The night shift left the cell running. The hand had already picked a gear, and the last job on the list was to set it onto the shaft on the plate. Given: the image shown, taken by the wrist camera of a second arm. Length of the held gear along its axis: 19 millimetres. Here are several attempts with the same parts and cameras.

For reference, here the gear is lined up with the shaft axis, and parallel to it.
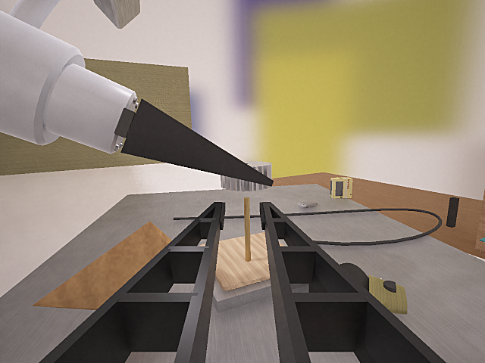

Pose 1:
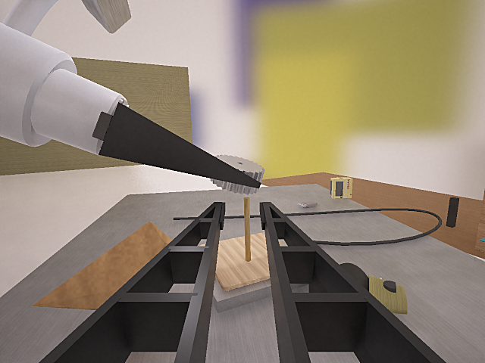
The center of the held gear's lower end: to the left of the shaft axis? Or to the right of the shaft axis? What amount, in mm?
10 mm left
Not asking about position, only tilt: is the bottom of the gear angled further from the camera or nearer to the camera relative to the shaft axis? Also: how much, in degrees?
8° further
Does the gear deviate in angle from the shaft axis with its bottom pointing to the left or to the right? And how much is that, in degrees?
16° left
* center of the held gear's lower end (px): [234, 183]
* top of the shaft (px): [246, 198]

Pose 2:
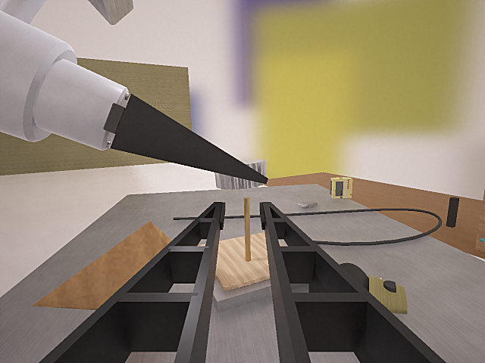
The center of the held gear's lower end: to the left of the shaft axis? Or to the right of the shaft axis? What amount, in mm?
4 mm left
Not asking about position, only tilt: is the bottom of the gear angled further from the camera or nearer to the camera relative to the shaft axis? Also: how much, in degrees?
1° nearer
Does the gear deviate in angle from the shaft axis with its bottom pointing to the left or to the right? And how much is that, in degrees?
4° right
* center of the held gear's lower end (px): [241, 184]
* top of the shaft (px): [246, 198]

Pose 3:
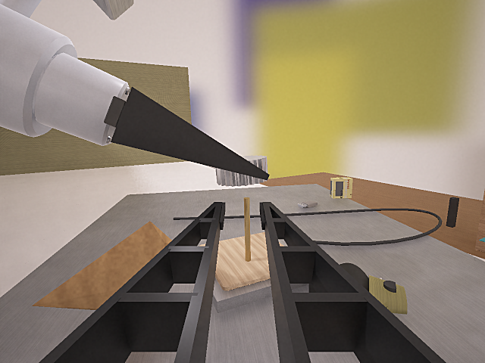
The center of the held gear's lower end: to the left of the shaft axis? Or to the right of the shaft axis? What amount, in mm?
3 mm left
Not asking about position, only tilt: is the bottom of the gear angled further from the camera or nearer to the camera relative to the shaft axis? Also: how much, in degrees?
0°
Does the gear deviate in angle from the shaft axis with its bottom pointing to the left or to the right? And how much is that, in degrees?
4° right
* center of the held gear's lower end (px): [242, 180]
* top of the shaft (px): [246, 198]

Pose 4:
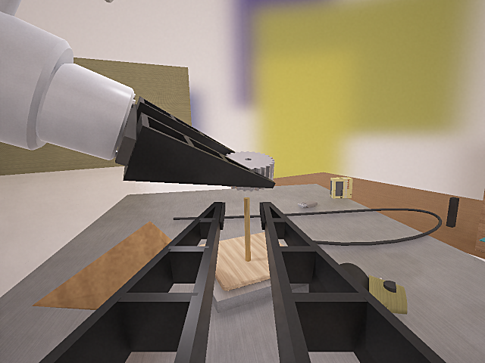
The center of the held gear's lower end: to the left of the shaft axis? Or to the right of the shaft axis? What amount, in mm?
1 mm right
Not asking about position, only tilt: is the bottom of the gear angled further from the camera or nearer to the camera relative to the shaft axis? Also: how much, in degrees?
13° further
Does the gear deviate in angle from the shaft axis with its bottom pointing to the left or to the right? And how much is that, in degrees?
3° left
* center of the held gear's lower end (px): [247, 180]
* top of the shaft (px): [246, 198]

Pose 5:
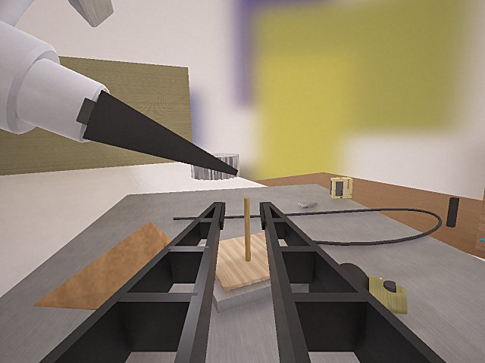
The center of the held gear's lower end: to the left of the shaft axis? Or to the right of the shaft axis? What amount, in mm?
27 mm left
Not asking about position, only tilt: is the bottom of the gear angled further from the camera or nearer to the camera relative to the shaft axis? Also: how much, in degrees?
0°
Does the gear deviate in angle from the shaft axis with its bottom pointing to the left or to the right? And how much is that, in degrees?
0°
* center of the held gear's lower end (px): [215, 175]
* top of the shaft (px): [246, 198]

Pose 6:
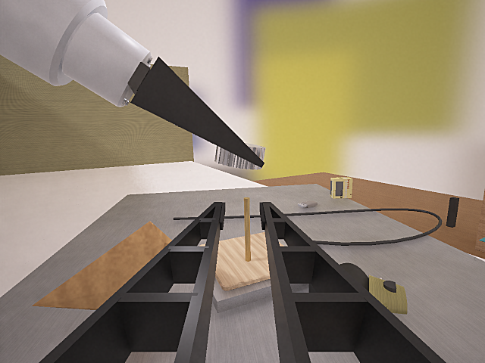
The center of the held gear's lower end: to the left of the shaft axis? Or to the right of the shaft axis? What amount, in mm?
7 mm left
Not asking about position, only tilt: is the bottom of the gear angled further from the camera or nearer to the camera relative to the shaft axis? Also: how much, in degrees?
1° further
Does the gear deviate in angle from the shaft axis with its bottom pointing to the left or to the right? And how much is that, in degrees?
11° left
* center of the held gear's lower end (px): [238, 164]
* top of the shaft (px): [246, 198]
